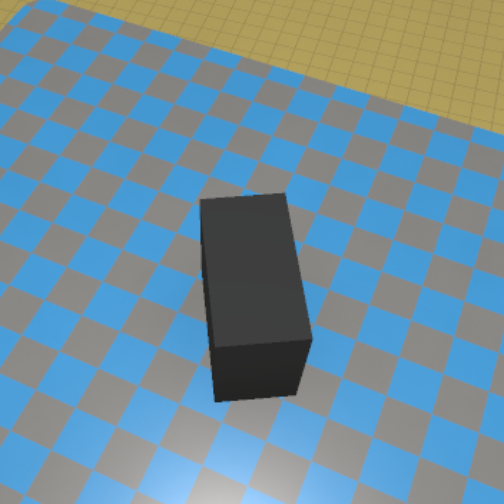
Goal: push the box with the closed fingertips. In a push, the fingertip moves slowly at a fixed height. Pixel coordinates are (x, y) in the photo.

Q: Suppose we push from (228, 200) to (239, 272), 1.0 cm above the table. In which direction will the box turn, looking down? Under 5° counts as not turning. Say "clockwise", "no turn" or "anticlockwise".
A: no turn
